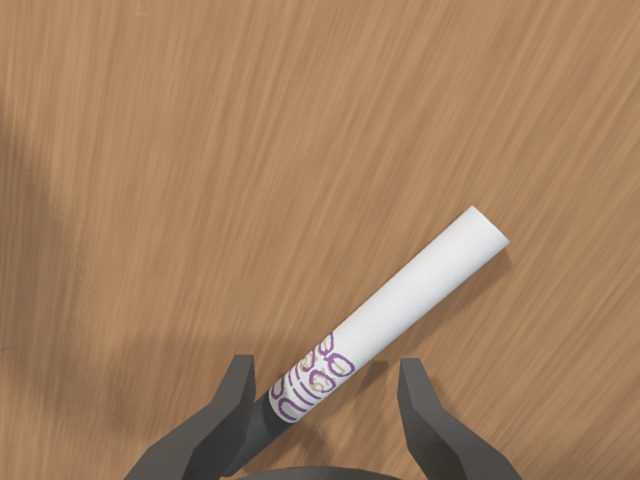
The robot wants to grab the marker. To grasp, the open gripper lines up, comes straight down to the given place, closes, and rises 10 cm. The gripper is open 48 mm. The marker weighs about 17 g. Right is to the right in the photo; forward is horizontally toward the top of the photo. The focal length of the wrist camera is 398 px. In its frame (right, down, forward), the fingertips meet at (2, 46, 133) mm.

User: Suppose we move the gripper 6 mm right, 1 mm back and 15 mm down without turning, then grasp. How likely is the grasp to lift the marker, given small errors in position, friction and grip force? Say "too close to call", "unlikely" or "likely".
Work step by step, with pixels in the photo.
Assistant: Open fingertips: (278, 350) and (407, 353)
Their height above the table: 6 mm
Way in: clear.
The fingers overlap it by 11 mm from their tips.
Width at the pads: 34 mm
Once gripped, the pads press on it head-on.
Weight: about 17 g
Center of mass: (337, 357), 1 mm horizontally from the middle of where it's gripped
The pads can hold that.
Answer: likely

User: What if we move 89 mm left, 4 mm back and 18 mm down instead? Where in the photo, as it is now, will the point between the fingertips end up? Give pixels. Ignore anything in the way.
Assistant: (96, 347)

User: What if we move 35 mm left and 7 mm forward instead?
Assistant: (221, 356)

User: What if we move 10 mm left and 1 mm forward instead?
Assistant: (297, 374)
